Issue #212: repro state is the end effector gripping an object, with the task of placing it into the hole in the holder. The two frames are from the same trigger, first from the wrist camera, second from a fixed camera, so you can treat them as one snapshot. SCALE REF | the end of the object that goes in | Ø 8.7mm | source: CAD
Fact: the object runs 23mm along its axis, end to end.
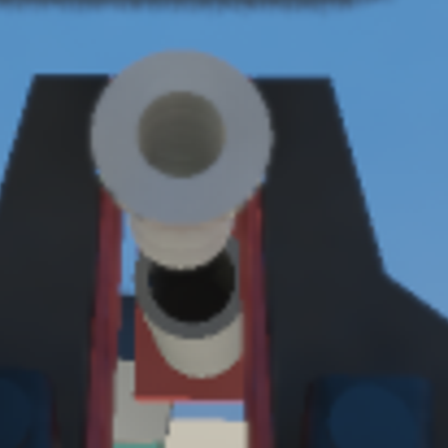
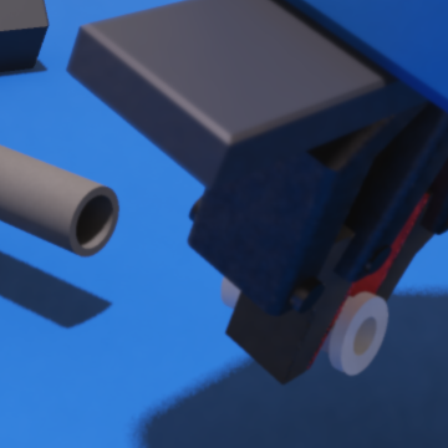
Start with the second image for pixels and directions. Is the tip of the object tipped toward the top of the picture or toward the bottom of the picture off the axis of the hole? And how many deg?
1 degree up
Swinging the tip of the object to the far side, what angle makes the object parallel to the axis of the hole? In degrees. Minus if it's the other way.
-2
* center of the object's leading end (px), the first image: x=180, y=214
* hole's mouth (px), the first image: x=191, y=277
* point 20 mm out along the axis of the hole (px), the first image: x=184, y=236
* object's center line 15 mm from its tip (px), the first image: x=180, y=165
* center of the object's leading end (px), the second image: x=238, y=280
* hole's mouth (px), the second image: x=94, y=221
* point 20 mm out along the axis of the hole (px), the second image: x=189, y=261
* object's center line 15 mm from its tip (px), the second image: x=320, y=316
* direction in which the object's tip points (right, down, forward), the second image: [-0.72, -0.28, 0.64]
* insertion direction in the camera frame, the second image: [-0.75, -0.27, 0.61]
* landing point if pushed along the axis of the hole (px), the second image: x=94, y=220
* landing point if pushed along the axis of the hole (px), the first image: x=192, y=280
